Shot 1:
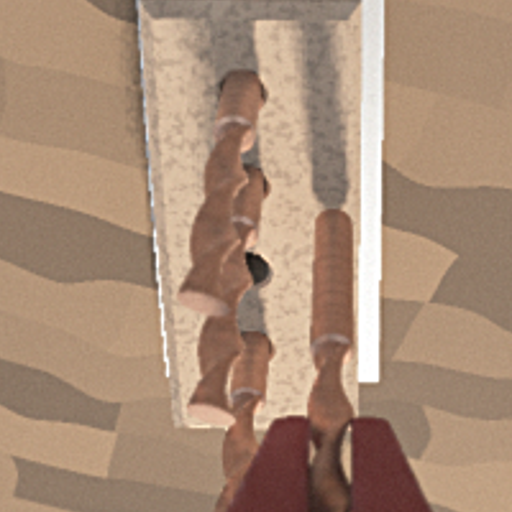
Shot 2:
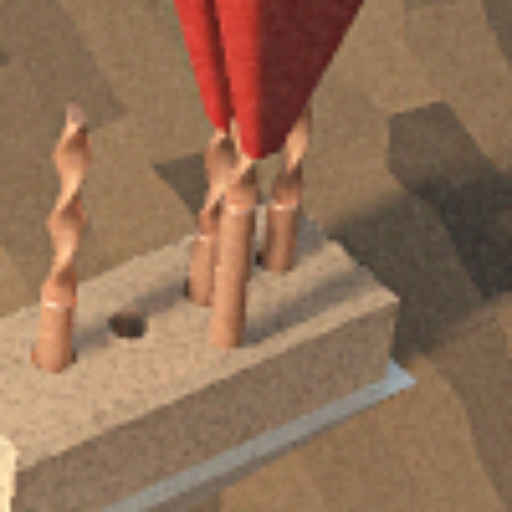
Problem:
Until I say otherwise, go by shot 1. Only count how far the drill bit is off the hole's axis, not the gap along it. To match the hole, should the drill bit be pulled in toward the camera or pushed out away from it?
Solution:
Pushed out

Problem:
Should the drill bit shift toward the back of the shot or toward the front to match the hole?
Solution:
Toward the back

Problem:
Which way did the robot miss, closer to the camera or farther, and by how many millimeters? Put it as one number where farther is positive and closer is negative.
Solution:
-8.5 mm

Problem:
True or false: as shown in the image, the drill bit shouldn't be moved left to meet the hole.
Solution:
False

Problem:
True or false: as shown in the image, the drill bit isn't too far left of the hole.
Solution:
True
